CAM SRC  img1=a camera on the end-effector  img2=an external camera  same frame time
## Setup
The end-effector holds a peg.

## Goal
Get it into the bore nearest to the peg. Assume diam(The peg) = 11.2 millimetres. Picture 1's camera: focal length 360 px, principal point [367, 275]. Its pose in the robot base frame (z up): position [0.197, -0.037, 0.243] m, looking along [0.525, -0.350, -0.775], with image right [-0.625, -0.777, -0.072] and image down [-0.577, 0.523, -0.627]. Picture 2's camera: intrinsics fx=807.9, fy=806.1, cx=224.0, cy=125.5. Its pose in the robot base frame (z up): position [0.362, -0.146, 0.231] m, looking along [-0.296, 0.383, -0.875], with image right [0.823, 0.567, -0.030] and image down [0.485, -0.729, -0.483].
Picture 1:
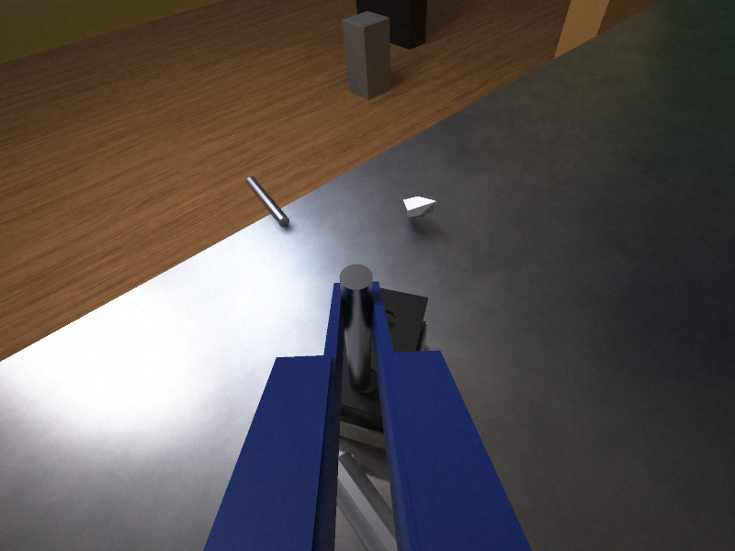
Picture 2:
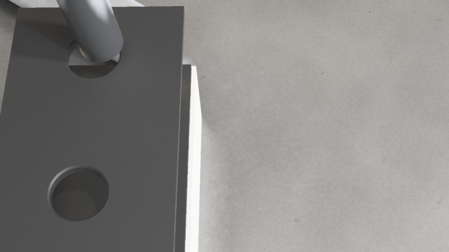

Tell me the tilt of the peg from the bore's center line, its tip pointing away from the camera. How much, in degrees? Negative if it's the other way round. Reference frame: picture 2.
+0.4
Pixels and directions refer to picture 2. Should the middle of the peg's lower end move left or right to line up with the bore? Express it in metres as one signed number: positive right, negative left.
-0.0029
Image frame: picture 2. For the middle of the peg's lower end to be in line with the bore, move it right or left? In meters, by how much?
Left, 0.0029 m
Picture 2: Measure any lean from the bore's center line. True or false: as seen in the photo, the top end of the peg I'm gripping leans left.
True
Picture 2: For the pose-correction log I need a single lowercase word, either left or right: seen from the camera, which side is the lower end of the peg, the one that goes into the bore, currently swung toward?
right
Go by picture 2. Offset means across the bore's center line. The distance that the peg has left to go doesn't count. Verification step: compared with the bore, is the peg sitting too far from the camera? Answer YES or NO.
YES
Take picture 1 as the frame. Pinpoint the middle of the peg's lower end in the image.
[359, 381]
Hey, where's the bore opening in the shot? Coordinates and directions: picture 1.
[365, 380]
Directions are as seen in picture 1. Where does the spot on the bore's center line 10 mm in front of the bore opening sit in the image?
[364, 372]
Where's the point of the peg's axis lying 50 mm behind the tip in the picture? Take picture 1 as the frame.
[358, 331]
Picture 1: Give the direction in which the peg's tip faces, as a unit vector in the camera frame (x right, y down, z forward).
[0.00, 0.64, 0.77]
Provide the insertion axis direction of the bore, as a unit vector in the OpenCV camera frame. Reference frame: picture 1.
[0.07, 0.63, 0.78]
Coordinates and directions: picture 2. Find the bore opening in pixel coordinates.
[92, 55]
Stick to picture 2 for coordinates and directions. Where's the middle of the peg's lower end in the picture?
[101, 43]
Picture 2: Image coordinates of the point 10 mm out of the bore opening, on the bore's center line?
[85, 32]
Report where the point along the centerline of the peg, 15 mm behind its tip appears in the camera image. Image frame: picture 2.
[86, 8]
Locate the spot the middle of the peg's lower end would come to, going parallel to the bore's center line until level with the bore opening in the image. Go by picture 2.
[103, 48]
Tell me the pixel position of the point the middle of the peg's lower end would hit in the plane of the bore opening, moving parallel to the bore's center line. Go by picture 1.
[360, 382]
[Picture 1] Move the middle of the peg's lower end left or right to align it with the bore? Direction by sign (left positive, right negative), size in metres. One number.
-0.0031
